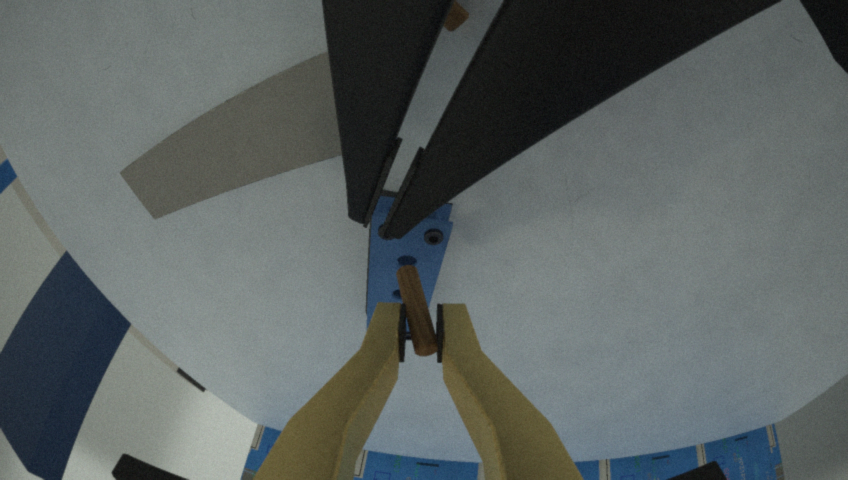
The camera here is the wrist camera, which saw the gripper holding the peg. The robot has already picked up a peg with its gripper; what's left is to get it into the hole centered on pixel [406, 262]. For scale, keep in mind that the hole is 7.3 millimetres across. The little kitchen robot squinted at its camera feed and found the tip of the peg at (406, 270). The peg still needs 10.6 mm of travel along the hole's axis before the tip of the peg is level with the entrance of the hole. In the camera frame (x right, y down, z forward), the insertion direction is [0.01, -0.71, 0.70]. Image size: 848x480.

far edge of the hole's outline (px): (406, 269)
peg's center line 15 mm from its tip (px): (416, 308)
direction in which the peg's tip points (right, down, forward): [-0.23, -0.70, 0.68]
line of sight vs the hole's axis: 50°
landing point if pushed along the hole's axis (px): (407, 247)
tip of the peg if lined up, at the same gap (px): (405, 286)
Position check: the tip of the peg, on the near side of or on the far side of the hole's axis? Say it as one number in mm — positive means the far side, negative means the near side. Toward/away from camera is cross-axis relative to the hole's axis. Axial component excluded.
-8.4
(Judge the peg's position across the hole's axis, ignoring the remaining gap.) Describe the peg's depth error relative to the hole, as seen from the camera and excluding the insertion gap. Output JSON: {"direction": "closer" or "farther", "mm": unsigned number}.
{"direction": "closer", "mm": 8.4}
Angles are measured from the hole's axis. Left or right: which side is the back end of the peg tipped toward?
Right
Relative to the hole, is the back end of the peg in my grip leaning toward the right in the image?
Yes
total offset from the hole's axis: 8.4 mm
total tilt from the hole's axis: 13°
